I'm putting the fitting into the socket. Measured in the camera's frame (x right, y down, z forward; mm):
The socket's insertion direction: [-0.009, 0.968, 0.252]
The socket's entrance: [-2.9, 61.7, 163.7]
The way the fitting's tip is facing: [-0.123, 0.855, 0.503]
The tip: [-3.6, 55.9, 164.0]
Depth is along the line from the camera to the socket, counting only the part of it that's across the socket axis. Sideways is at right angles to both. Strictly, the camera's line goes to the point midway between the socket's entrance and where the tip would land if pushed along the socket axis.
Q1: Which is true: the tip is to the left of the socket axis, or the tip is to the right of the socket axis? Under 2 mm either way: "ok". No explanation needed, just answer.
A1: ok

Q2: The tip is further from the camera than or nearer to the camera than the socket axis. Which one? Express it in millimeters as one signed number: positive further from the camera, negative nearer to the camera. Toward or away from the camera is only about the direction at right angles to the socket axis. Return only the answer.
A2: 2

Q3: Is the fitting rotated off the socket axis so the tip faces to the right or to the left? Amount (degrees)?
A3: 6 deg left

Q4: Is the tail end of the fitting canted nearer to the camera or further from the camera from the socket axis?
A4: Nearer
